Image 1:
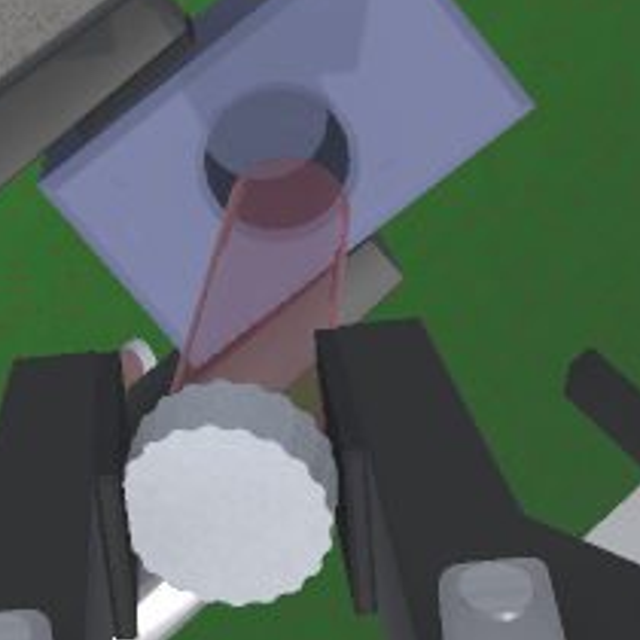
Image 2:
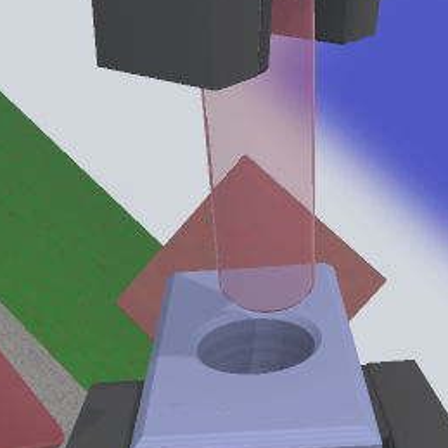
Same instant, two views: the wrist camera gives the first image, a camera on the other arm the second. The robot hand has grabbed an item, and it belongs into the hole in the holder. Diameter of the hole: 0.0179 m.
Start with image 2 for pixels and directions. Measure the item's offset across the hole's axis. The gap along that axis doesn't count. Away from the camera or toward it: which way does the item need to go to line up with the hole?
away
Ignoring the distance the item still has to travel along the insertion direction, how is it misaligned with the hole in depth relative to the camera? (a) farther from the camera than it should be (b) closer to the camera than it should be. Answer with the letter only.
b
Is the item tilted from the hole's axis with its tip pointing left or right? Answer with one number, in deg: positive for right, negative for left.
-1
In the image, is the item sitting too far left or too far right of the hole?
Right
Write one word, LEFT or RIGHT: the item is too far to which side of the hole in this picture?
RIGHT
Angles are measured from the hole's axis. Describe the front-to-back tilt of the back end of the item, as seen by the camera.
Leaning toward the camera
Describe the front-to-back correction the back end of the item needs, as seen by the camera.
Leaning away from the camera
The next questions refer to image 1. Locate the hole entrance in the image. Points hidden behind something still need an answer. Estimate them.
(277, 162)
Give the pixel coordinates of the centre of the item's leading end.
(290, 208)
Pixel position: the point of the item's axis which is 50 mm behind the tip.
(228, 496)
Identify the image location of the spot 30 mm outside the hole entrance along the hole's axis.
(305, 244)
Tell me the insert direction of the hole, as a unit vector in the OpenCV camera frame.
[-0.02, -0.17, 0.99]
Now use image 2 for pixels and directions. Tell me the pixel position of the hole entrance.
(254, 339)
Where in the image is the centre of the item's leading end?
(267, 283)
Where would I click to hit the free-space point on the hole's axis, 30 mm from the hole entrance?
(240, 147)
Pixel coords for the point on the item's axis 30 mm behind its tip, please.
(258, 98)
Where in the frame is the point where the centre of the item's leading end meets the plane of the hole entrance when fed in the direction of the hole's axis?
(271, 342)
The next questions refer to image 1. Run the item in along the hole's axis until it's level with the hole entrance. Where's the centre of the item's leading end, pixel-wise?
(282, 183)
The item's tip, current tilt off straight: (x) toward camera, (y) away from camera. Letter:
x
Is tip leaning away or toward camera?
toward
